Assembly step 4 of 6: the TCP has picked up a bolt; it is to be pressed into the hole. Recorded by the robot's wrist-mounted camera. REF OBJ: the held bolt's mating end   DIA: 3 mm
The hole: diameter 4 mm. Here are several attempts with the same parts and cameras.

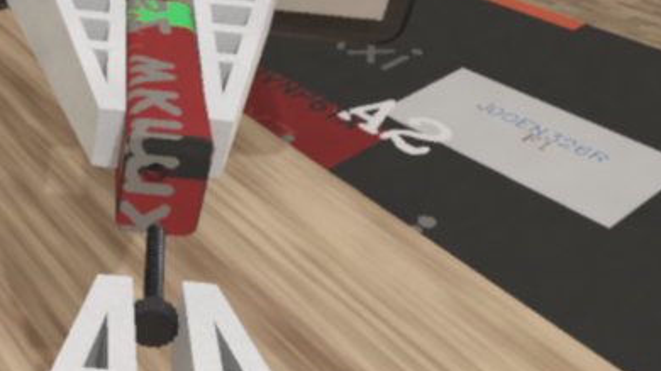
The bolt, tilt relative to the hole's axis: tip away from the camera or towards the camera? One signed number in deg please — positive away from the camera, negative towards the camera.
2
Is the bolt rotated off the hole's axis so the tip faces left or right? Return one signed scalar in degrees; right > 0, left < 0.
4
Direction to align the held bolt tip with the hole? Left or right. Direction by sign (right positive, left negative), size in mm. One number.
0.6
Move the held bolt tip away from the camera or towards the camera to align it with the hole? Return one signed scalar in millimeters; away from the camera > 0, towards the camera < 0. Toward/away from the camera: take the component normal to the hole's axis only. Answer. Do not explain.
-2.5
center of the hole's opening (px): [155, 172]

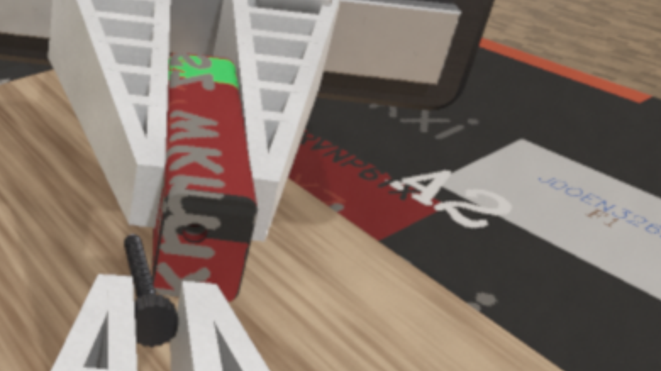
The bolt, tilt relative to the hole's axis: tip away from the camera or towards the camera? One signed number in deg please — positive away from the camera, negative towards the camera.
4
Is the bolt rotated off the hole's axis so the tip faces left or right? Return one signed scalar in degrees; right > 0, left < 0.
-10
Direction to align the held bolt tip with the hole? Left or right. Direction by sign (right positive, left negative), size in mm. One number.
9.9
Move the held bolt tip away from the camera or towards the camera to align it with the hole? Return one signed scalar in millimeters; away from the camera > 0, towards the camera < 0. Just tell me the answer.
-0.9
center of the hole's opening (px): [195, 233]
